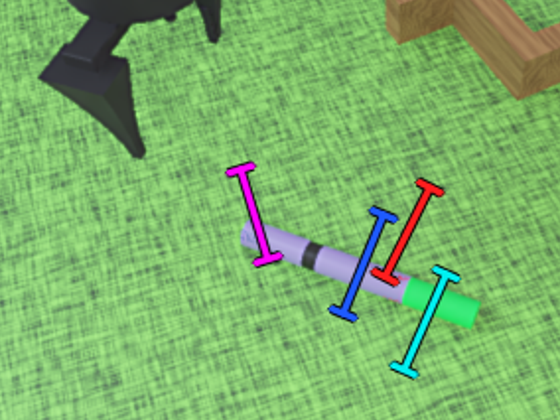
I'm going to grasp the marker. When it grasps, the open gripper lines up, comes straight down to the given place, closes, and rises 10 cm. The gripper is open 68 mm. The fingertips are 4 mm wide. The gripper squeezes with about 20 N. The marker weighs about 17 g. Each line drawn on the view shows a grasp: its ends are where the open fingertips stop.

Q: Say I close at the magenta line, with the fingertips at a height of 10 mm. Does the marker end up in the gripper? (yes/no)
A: no
